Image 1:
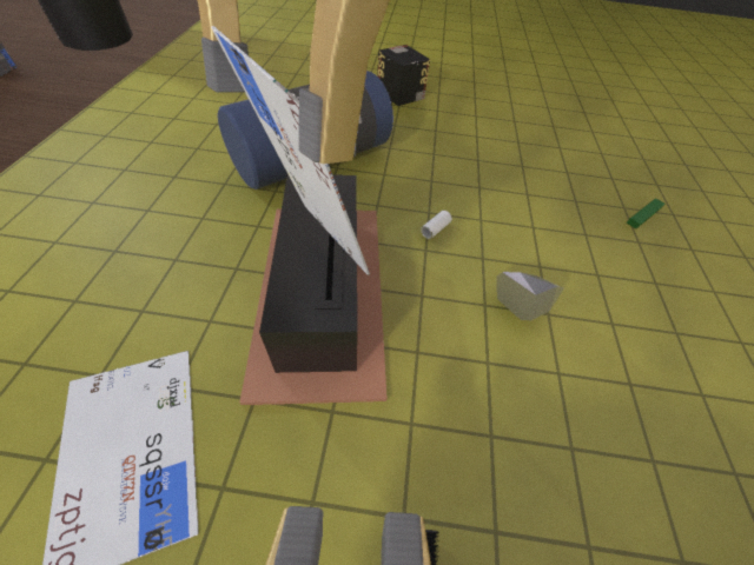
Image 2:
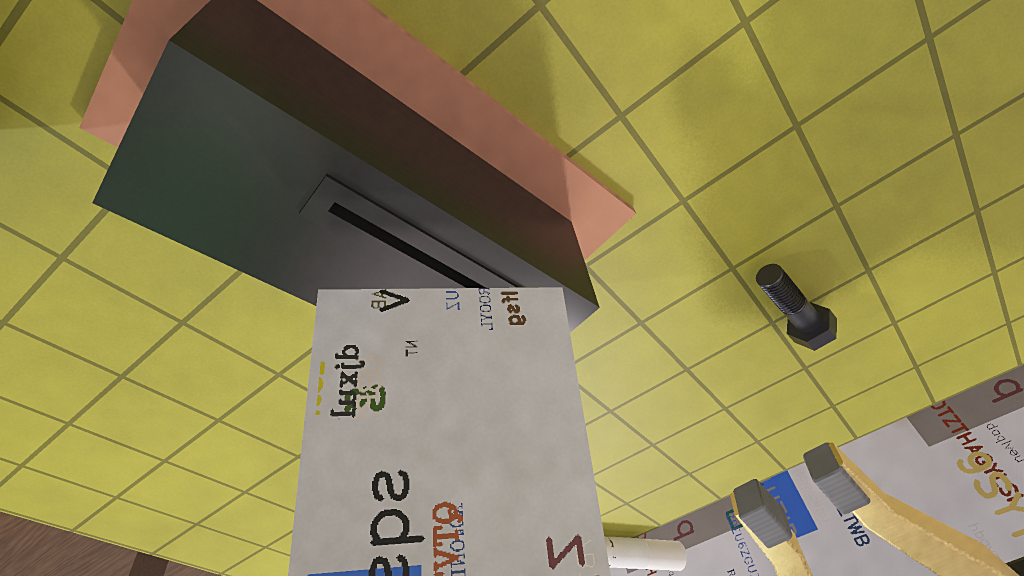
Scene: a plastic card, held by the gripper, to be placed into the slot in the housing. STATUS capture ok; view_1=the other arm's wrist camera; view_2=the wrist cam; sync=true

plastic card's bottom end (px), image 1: (335, 238)
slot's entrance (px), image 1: (330, 254)
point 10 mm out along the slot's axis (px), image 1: (329, 240)
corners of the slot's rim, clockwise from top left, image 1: (330, 216), (335, 216), (331, 299), (325, 300)
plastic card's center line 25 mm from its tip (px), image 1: (320, 205)
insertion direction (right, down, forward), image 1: [-0.07, 0.61, 0.79]
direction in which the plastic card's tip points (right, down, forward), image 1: [0.14, 0.45, 0.88]
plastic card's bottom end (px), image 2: (444, 288)
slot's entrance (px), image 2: (437, 265)
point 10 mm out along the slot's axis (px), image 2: (437, 293)
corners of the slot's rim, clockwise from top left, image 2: (334, 201), (527, 311), (520, 317), (327, 211)
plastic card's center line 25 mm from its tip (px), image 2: (448, 393)
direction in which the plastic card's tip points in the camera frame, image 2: [-0.09, -0.84, 0.54]
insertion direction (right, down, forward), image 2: [-0.11, -0.65, 0.75]
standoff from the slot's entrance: 11.1 mm
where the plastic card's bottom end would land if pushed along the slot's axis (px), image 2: (443, 258)
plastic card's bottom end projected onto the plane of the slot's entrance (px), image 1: (336, 254)

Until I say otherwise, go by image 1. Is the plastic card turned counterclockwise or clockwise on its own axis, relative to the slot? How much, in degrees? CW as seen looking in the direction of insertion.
35° counterclockwise

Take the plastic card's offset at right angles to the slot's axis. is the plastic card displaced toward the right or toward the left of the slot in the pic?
toward the right

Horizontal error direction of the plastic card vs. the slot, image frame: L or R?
R

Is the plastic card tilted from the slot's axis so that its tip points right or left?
right

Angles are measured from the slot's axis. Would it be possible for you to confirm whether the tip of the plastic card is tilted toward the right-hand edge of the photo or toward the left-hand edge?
It is tilted toward the right-hand edge.

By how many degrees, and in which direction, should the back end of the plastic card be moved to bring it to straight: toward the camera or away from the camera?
9°, away from the camera
